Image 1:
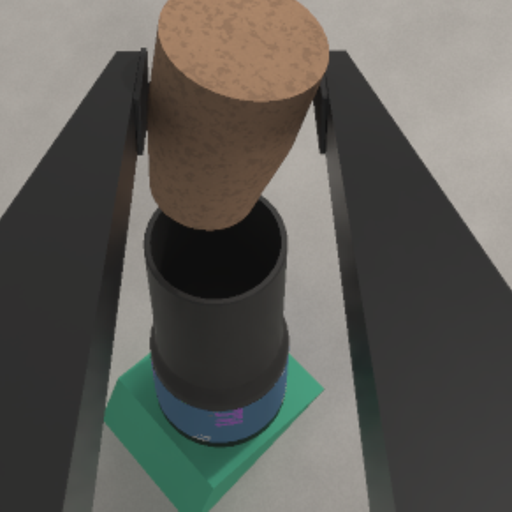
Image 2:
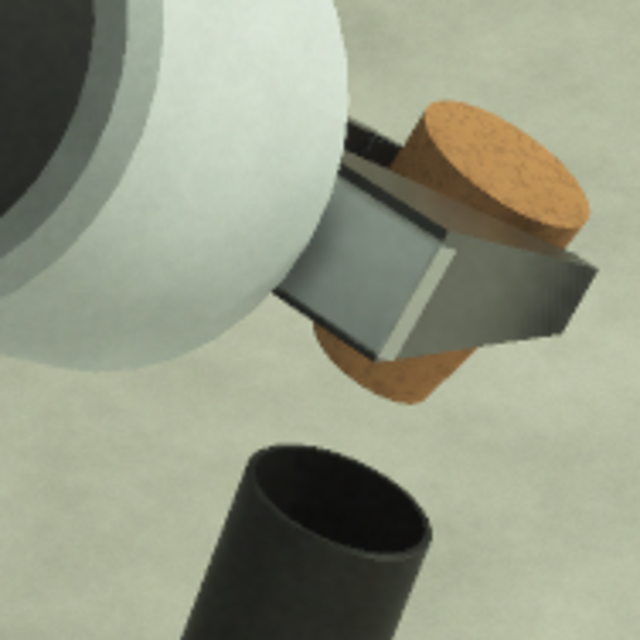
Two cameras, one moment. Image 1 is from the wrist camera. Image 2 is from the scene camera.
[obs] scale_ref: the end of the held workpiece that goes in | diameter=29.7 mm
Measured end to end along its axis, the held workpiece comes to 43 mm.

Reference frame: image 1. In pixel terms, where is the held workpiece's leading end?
(202, 185)
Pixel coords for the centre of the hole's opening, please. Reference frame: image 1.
(215, 240)
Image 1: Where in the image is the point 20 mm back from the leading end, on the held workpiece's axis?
(220, 122)
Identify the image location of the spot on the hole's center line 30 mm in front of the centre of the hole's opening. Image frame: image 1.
(212, 164)
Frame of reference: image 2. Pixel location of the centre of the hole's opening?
(339, 499)
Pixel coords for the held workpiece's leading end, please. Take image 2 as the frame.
(370, 357)
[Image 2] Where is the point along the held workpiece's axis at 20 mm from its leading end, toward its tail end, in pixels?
(432, 268)
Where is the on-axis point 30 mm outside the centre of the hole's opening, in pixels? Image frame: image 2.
(397, 350)
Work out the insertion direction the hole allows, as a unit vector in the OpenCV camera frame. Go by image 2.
[-0.28, 0.91, 0.29]
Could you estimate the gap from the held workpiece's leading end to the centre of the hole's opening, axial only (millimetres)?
28.2
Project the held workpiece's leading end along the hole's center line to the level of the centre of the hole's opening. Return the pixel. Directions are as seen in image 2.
(316, 497)
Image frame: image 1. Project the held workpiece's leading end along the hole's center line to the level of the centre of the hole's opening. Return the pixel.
(206, 255)
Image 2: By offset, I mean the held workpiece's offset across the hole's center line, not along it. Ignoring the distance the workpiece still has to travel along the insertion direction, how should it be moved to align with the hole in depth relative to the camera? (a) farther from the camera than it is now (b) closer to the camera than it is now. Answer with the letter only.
a
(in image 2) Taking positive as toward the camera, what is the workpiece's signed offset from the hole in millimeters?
+2.8 mm
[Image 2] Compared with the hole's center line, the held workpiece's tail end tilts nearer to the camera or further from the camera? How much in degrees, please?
1° nearer
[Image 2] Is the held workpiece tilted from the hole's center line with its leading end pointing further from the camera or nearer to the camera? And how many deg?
1° further
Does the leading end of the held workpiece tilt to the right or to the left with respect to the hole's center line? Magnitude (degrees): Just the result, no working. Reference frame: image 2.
12° left
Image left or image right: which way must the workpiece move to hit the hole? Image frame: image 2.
Image right
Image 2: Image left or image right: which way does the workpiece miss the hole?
Image left
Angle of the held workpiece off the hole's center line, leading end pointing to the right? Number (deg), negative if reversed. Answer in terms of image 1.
-12
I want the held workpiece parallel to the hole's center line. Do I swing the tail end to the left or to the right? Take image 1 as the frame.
left
